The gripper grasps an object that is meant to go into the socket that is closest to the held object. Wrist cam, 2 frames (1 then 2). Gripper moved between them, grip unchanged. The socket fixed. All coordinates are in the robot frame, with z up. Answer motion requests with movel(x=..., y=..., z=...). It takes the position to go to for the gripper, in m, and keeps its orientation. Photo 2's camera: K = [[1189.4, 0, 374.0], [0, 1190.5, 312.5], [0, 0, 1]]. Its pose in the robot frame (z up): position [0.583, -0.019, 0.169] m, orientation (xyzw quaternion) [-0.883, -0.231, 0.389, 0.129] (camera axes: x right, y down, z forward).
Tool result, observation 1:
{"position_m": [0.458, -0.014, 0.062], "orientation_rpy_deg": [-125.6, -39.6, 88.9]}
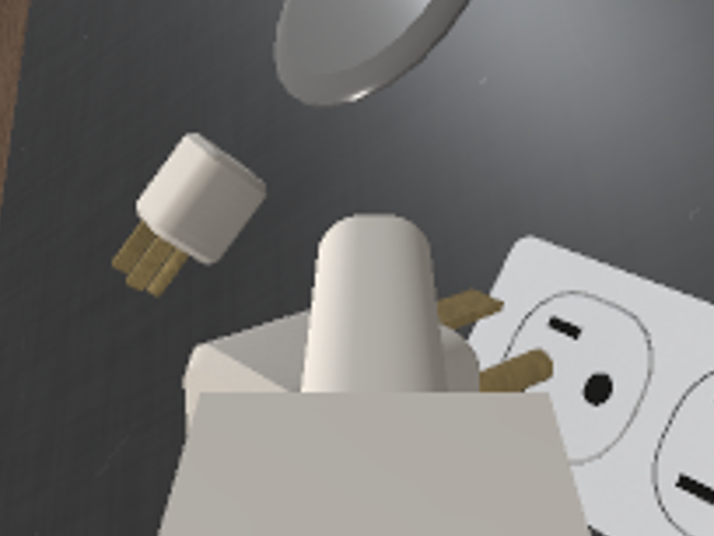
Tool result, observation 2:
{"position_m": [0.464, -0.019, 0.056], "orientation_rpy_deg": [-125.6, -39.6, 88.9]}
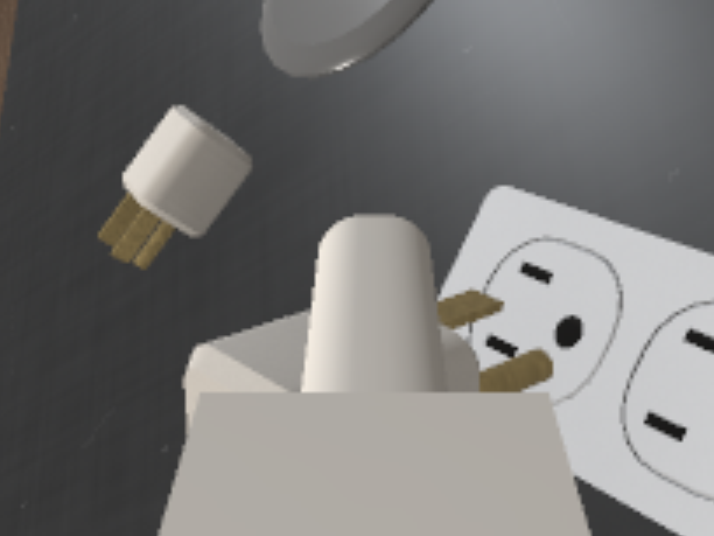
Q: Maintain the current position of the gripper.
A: movel(x=0.464, y=-0.019, z=0.056)
